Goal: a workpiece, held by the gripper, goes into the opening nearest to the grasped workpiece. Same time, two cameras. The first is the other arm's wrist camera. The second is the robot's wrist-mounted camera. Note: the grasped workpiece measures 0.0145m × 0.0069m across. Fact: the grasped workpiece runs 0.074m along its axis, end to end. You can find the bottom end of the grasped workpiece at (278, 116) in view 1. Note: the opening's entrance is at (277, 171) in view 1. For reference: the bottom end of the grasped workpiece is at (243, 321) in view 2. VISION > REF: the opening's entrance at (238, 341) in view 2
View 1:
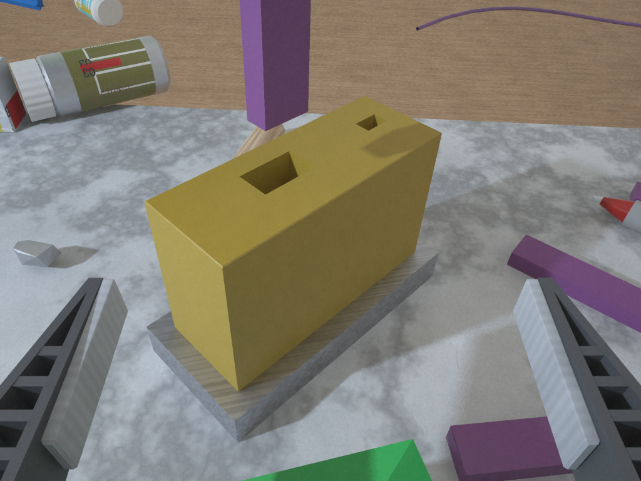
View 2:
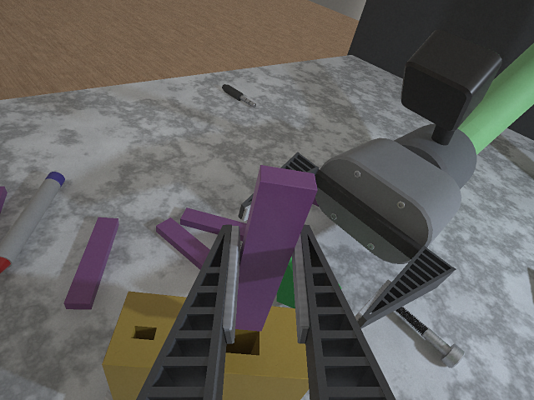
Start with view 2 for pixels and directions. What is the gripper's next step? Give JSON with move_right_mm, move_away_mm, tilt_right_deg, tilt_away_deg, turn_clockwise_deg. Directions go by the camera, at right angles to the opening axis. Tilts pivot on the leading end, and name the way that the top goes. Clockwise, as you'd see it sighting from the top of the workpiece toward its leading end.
{"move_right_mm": 0.5, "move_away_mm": 0.1, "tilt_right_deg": 0, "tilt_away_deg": 0, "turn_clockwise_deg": 0}
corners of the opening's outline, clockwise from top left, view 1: (239, 176), (288, 151), (315, 167), (265, 194)
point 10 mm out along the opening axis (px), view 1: (277, 140)
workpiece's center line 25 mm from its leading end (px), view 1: (276, 15)
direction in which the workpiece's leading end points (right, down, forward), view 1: [-0.04, 0.73, 0.68]
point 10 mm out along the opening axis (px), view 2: (242, 330)
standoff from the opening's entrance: 16.9 mm
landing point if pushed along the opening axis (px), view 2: (237, 340)
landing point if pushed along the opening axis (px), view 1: (279, 171)
